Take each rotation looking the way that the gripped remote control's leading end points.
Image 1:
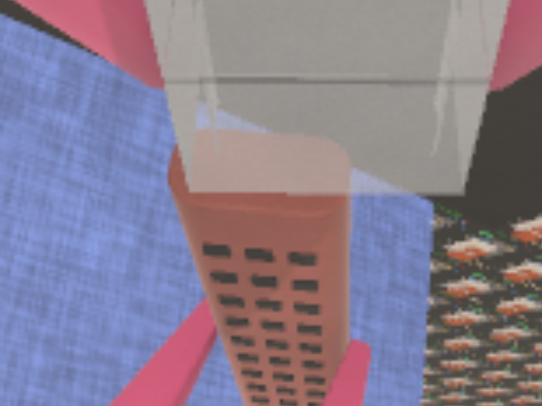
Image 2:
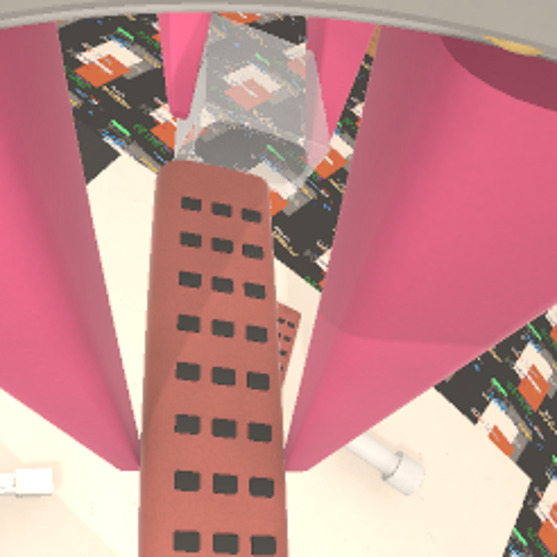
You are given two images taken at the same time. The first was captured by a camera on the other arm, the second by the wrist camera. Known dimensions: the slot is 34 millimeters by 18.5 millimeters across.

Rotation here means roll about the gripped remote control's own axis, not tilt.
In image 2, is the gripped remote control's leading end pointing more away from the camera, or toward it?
Away

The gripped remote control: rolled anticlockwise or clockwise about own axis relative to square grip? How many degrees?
Clockwise, 17°

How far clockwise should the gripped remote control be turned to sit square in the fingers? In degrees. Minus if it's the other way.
-17
